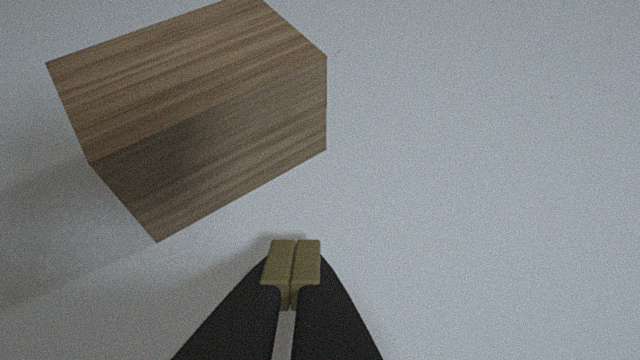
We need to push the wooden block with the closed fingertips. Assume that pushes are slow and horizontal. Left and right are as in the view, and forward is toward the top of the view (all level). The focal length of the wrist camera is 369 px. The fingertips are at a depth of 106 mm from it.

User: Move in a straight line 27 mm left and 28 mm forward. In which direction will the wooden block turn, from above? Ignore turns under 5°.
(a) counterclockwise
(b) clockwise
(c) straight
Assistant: b

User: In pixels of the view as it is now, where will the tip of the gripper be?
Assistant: (217, 172)
